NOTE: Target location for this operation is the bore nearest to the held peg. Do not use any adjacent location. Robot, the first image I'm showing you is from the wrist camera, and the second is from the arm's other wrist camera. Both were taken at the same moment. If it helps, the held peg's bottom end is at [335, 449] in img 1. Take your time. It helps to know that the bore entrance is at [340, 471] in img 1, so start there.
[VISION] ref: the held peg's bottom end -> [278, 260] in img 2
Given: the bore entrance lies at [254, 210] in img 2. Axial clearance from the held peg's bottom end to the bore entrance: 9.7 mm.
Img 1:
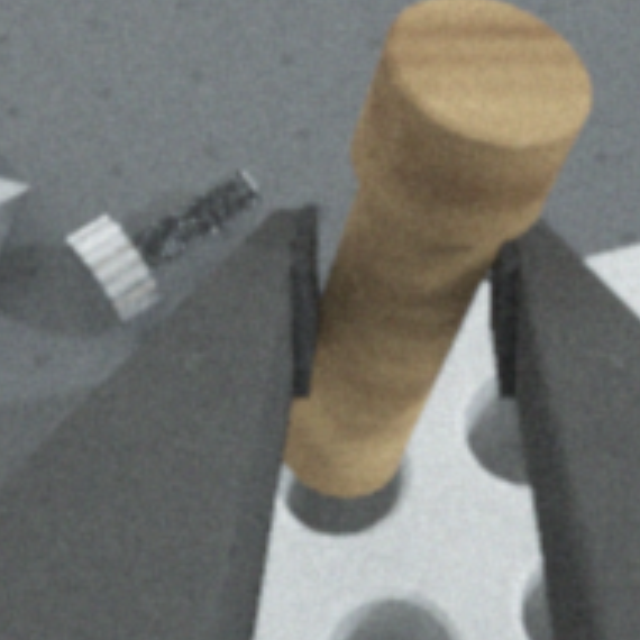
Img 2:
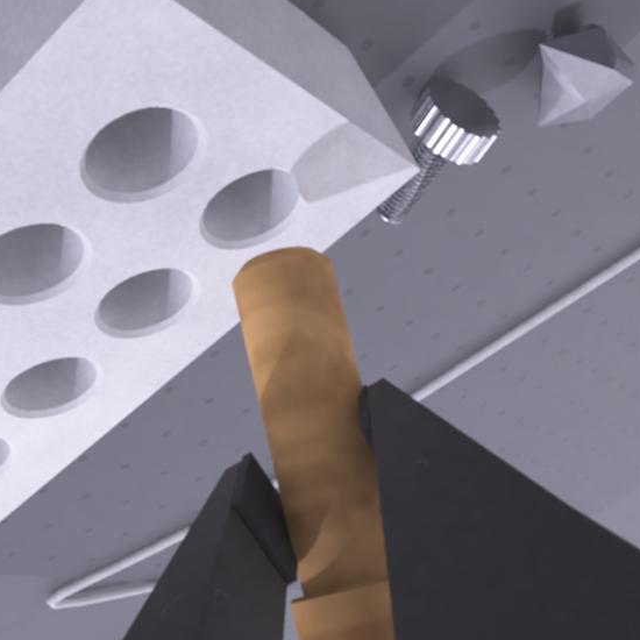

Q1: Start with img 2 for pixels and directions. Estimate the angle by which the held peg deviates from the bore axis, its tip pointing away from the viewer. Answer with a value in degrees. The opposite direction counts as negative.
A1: -15
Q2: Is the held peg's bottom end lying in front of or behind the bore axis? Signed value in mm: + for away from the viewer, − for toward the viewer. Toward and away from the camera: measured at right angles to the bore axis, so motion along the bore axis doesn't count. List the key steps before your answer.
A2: Img 2: tip at [278, 260], bore at [254, 210]
Img 1: tip at [335, 449], bore at [340, 471]
Let g be the gap along the axis, d the offset away from img 2's camera, and s the offset to the right in img 2
s ≈ 0.0 mm
In img 2 it looks 7.2 mm out along the axis: 0.81 g + 0.58 d = 7.2
In img 1 it looks 2.3 mm out along the axis: 0.35 g + 0.9 d + 0.26 s = 2.3
Solving: g = 9.8 mm, d = -1.2 mm
So: -1.2
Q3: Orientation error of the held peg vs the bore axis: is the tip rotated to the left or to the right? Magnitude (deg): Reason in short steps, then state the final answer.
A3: Tip at [278, 260]
30 mm back along its center line: [331, 482]
If it were straight, that would be at [373, 450]
The difference has a component of 52.5 px to the left
At about 8.11 px/mm, that's 52.5 / 8.11 = 6.5 mm
Its tail end leans asin(6.5 / 30) = 13° that way, so its tip points to the right
So: 13° right
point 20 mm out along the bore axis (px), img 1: [332, 400]
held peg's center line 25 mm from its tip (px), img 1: [394, 302]
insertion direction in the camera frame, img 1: [0.00, 0.52, 0.85]
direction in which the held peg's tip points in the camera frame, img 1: [-0.25, 0.68, 0.69]
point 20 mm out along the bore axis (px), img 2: [311, 325]
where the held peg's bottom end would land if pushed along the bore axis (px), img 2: [252, 206]
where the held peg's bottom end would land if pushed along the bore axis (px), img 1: [338, 481]
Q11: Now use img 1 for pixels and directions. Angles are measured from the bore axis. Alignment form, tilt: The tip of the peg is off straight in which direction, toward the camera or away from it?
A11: The tip is off straight by 11° toward the camera.
